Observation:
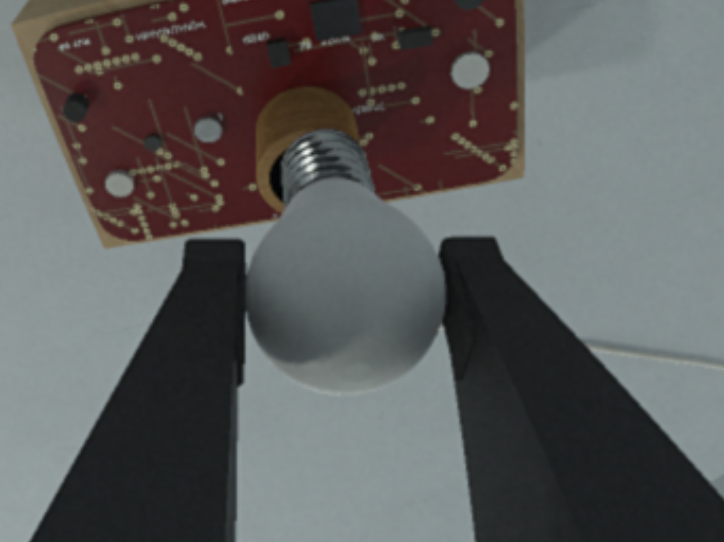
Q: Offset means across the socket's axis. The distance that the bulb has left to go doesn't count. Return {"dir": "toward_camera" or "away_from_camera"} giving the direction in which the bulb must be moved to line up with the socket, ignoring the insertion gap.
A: {"dir": "away_from_camera"}
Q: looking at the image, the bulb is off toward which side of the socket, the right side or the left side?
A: the right side
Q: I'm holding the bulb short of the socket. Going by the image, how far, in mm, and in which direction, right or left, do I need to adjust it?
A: 2.3 mm, left
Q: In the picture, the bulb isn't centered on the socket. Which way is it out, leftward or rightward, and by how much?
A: Rightward, 2.3 mm
